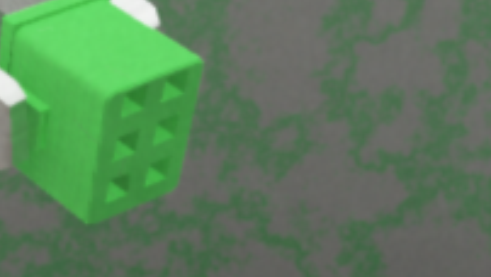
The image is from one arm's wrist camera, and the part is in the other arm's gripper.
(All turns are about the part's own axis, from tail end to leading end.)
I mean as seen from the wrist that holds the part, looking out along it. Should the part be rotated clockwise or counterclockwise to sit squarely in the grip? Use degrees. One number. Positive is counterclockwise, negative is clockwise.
-10
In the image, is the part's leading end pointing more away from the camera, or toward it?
Toward
